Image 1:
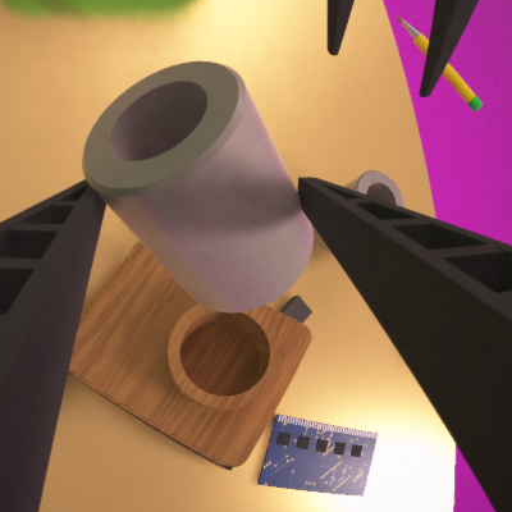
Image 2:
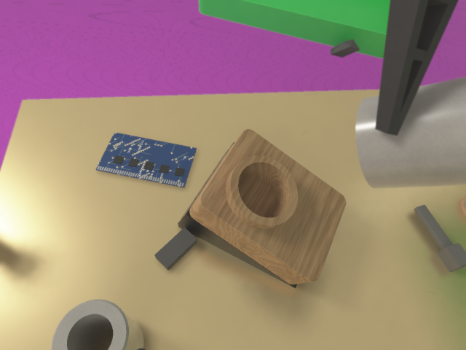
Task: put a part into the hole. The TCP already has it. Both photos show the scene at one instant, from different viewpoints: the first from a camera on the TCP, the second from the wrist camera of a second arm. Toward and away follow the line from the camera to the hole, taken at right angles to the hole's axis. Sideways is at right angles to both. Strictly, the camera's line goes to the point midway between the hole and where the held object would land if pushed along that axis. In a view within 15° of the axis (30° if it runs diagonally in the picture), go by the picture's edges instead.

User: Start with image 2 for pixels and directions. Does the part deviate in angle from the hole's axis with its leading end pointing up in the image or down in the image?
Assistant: Up
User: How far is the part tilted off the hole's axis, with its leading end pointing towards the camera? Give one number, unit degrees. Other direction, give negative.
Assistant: 18
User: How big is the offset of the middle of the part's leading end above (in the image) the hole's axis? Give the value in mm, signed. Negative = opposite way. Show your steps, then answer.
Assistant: Leading end at (372, 143), hole at (265, 189)
Gap along the axis ≈ 92.2 mm
Pushed straight in, it lands at (275, 204)
Its miss has a component of 18.6 px down in the image
Scale that way ≈ 1.48 px/mm
Offset = 18.6 / 1.48 = 12.6 mm
Answer: -12.6
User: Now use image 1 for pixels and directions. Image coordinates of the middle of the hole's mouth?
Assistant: (225, 352)
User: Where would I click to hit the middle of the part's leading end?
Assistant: (244, 248)
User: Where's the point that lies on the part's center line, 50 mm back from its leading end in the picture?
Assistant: (159, 122)
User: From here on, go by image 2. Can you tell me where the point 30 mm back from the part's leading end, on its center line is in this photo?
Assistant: (454, 133)
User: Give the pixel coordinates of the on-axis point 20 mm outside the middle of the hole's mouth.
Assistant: (279, 178)
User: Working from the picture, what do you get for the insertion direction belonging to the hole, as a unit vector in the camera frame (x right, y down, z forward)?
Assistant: [-0.35, 0.37, 0.86]
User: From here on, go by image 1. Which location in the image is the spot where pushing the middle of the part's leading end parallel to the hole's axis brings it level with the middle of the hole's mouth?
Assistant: (210, 329)
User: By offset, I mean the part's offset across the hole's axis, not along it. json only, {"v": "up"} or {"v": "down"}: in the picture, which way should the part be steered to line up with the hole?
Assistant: {"v": "down"}
